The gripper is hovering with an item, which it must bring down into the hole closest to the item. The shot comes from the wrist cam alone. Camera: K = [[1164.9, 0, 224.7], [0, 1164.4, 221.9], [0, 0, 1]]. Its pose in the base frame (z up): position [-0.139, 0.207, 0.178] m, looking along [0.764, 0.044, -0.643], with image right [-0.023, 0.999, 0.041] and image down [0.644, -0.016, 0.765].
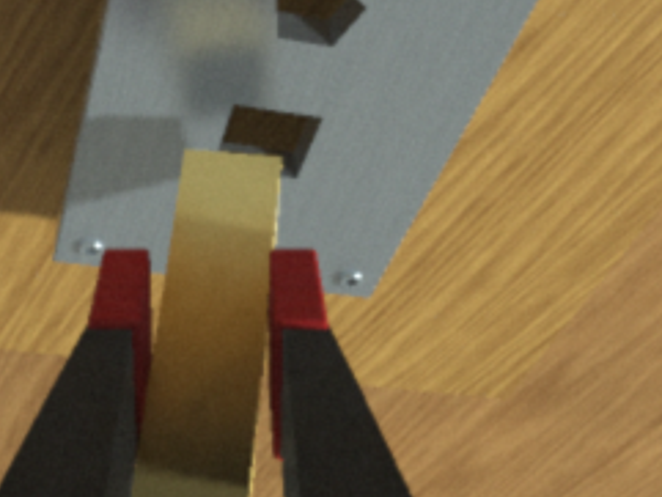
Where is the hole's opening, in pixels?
(266, 142)
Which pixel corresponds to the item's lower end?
(233, 177)
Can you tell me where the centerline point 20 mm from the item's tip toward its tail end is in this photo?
(218, 301)
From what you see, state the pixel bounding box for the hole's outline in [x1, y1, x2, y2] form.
[211, 104, 323, 178]
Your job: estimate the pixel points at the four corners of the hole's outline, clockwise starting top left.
(233, 104), (323, 117), (297, 178), (211, 167)
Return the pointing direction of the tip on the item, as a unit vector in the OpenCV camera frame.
[0.10, -0.82, 0.56]
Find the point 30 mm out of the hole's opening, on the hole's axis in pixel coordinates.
(281, 310)
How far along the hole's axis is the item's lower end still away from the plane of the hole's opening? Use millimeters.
9 mm
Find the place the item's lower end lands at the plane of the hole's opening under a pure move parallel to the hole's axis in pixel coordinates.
(230, 129)
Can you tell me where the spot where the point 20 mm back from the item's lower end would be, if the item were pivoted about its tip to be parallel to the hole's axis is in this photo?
(240, 293)
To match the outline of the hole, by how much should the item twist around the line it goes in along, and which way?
Clockwise, 14°.
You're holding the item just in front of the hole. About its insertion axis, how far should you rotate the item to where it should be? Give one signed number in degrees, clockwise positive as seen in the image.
+14°
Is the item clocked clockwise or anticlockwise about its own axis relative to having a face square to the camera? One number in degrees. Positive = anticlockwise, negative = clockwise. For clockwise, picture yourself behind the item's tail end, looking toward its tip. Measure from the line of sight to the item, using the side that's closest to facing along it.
4
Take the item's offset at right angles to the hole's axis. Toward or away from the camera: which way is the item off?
Toward the camera
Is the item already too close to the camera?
Yes
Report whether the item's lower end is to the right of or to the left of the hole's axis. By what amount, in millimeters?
5 mm left
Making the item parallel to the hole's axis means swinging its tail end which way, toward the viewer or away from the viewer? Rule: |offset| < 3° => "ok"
toward
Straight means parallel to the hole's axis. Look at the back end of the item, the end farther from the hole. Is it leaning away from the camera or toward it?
Away
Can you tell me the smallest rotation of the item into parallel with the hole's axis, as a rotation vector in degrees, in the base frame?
[-8, -6, 0]
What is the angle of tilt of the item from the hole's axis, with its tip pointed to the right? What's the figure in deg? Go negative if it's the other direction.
9
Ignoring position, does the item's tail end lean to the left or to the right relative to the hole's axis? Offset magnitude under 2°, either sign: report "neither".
left
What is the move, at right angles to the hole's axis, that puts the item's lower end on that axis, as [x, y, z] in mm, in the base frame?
[2.9, 5.3, 0.0]
